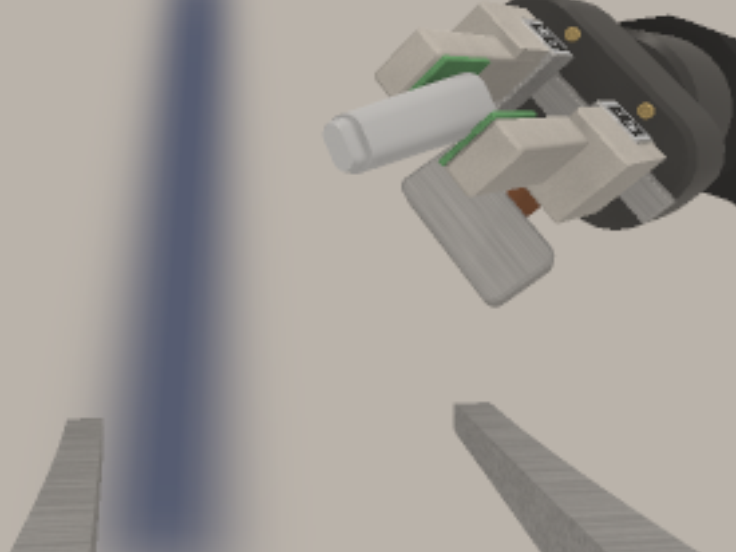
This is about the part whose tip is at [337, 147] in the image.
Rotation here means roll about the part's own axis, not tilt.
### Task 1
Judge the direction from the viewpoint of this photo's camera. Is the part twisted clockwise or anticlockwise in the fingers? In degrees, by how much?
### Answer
19° clockwise
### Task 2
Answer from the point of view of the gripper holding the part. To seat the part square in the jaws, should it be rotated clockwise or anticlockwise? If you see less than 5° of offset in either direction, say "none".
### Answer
Clockwise
